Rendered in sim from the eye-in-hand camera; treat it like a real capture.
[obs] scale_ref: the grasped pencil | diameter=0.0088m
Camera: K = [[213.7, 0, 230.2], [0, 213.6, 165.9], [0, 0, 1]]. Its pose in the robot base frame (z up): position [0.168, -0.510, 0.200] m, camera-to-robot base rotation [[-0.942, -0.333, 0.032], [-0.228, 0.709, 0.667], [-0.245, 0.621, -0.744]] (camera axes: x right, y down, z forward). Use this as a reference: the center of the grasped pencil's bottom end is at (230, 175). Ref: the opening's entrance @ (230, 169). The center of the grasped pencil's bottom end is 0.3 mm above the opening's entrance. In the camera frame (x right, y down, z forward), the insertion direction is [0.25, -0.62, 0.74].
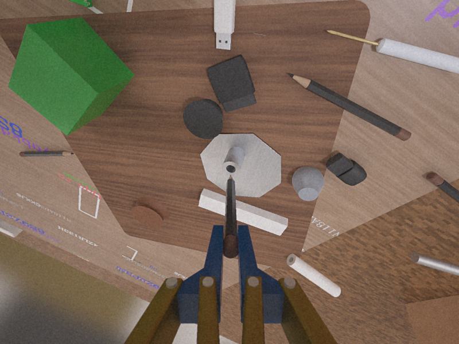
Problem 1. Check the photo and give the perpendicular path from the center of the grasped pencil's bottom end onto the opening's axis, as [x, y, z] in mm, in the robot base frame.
[2.0, -8.6, 0.0]
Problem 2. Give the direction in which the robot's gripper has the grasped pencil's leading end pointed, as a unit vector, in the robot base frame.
[0.14, 0.40, -0.91]
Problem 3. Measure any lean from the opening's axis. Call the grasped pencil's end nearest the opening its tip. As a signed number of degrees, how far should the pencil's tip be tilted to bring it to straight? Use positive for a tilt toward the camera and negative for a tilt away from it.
+24°
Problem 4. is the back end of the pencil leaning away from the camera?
no
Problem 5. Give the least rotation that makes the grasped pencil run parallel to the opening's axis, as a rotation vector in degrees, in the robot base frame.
[-23, 8, 0]
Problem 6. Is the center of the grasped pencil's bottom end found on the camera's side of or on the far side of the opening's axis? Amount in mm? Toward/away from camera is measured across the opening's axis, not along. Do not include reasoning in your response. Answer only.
Far side, 8.5 mm
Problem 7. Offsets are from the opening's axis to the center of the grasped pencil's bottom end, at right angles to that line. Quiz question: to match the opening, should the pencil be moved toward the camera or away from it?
Toward it
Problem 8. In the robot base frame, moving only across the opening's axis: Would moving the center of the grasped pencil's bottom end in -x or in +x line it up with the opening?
+x
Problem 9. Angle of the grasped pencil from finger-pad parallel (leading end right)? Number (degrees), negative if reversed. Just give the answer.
0
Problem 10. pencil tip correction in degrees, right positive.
7
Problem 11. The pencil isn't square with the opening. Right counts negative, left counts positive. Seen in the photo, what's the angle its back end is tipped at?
-7°
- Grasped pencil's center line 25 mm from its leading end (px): (230, 184)
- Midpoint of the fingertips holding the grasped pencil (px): (230, 236)
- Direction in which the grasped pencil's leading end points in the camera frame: [0.00, -0.33, 0.94]
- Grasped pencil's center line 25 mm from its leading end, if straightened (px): (224, 191)
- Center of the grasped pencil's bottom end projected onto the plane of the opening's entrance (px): (230, 175)
